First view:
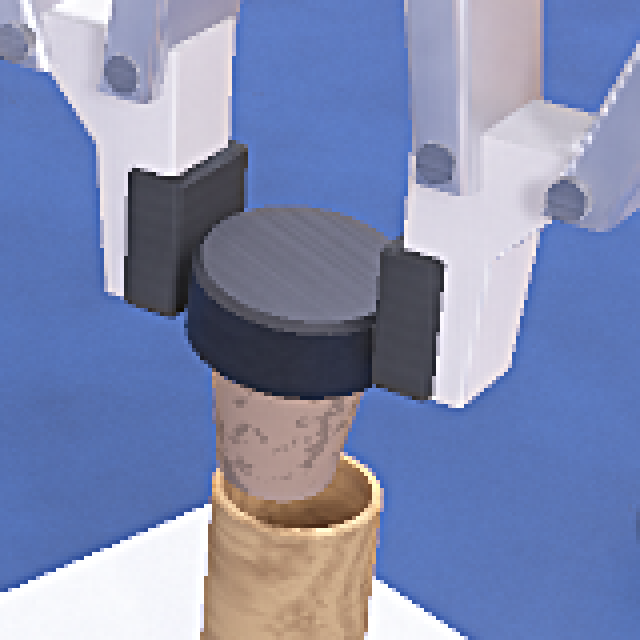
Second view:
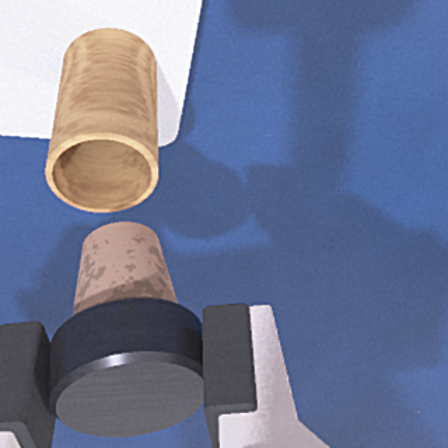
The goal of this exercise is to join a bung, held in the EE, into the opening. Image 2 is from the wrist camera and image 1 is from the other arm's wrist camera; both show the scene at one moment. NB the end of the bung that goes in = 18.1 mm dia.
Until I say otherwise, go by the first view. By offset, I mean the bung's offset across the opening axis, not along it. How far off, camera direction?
9.4 mm too close to the camera.
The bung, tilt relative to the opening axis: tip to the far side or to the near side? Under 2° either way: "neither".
Far side
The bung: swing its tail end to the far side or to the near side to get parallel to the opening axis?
Far side
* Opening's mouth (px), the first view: (297, 486)
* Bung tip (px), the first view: (275, 463)
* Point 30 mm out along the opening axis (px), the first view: (317, 273)
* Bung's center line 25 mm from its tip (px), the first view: (300, 290)
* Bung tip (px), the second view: (120, 246)
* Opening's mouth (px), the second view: (102, 175)
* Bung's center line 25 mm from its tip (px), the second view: (130, 377)
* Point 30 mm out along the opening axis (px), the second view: (92, 317)
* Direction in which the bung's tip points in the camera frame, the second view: [-0.14, -0.61, 0.78]
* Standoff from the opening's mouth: 9.0 mm
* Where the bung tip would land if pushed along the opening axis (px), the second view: (122, 208)
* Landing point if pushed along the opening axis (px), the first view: (270, 526)
